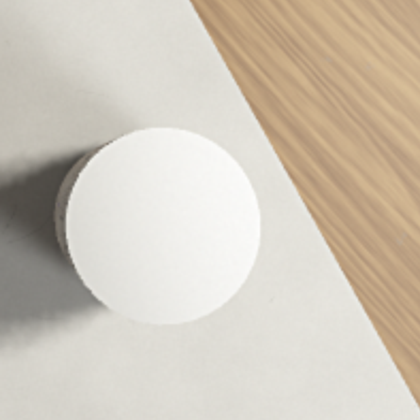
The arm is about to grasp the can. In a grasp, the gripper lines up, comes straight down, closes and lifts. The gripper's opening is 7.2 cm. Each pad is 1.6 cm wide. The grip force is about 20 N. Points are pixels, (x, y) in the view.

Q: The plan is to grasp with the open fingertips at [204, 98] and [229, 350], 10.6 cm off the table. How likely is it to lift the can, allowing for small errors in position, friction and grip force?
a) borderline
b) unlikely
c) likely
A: a
